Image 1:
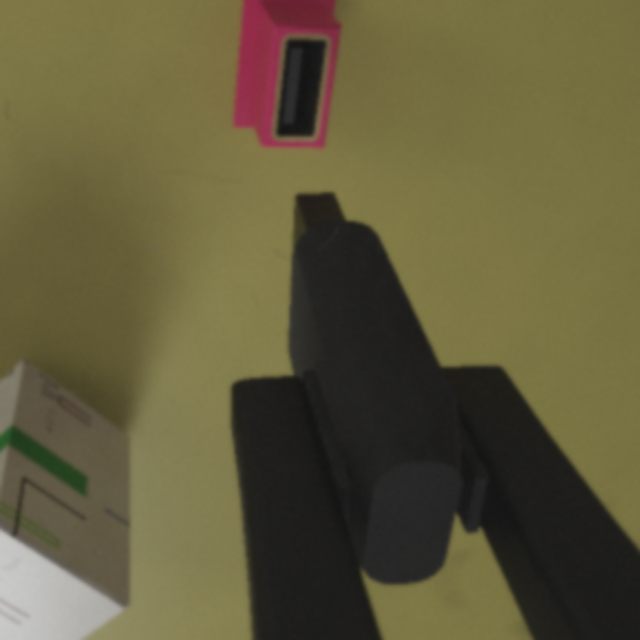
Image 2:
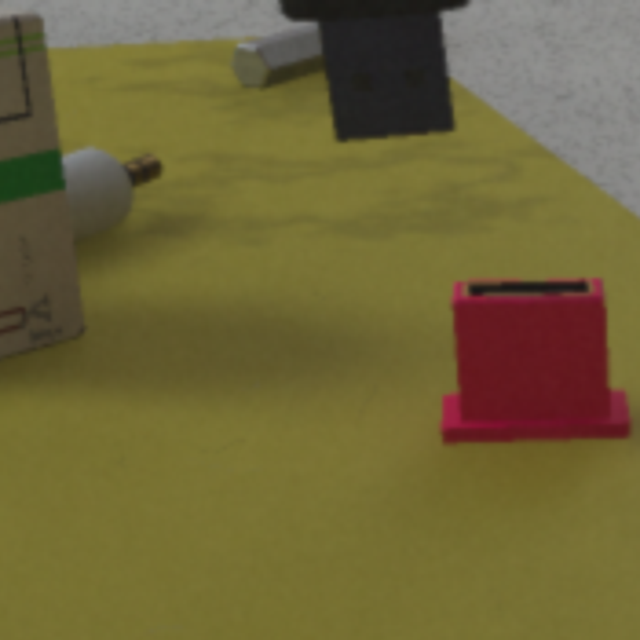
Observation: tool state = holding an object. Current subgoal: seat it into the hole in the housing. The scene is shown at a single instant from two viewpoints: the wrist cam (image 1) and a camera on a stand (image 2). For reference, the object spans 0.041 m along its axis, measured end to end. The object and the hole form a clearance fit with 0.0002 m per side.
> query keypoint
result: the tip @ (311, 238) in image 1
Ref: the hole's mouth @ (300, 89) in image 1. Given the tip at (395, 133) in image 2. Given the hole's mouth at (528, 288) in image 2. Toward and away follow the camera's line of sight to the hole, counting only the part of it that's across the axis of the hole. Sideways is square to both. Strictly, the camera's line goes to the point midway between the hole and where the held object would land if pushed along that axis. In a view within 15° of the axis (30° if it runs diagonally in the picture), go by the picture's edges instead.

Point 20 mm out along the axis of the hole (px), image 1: (335, 148)
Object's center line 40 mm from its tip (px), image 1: (405, 512)
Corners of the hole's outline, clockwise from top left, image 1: (286, 38), (327, 39), (314, 137), (275, 136)
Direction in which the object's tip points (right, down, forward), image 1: [-0.01, -0.54, 0.84]
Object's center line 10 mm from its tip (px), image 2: (381, 31)
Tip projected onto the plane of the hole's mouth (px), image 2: (407, 291)
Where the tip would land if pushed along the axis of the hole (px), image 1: (288, 181)

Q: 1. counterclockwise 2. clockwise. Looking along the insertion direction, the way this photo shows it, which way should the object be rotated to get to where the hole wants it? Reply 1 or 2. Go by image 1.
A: 2

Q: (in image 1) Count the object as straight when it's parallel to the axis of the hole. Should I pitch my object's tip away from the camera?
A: Yes.

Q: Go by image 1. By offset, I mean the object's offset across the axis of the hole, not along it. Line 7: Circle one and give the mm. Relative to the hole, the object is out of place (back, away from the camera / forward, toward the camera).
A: Back, away from the camera, 10.7 mm

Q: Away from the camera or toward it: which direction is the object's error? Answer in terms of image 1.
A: Away from the camera.

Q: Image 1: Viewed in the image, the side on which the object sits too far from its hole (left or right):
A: Left

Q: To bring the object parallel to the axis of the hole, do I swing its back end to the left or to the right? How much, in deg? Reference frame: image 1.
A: Right, 2.1°

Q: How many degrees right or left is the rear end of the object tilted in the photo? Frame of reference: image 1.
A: 2.1° left.

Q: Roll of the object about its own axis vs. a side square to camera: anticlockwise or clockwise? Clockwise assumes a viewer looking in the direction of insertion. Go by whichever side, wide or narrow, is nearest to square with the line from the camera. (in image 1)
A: Clockwise
